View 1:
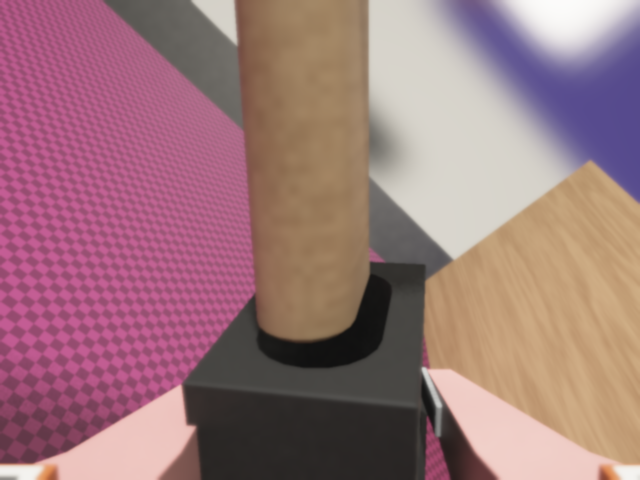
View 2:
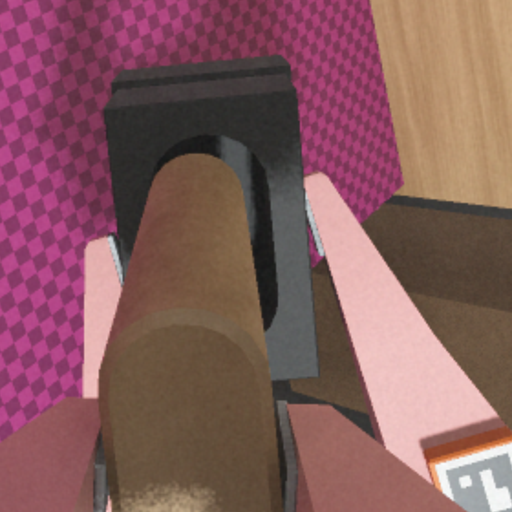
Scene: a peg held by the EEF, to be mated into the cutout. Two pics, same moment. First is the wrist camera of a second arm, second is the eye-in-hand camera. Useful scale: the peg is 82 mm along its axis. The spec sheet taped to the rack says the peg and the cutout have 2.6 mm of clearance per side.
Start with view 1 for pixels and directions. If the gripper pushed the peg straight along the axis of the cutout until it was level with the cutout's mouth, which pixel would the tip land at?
(319, 308)

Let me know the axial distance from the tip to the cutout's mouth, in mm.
2.2

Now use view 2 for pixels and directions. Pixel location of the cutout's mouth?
(214, 246)

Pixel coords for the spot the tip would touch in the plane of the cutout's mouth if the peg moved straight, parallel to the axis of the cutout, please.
(202, 247)

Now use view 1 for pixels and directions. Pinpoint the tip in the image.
(319, 298)

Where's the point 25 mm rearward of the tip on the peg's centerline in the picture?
(314, 169)

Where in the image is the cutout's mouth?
(330, 309)

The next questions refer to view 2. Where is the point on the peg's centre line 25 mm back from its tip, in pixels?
(200, 296)

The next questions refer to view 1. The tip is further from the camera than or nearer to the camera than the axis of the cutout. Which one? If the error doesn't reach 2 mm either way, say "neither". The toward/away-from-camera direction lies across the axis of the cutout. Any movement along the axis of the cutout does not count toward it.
neither

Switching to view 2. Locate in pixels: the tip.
(201, 250)

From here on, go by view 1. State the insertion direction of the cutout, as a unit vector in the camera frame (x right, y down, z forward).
[0.02, 0.95, 0.30]

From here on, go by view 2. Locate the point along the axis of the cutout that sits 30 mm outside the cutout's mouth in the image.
(214, 301)

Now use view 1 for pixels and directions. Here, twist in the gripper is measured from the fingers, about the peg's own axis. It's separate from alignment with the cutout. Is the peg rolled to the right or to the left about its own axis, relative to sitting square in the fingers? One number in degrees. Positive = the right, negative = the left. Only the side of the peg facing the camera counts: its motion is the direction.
7

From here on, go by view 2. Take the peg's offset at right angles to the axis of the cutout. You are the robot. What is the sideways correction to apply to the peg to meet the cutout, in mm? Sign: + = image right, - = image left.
+2.2 mm

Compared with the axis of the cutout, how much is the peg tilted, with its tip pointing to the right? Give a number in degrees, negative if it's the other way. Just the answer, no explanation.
0

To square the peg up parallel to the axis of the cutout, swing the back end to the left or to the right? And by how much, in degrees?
0°
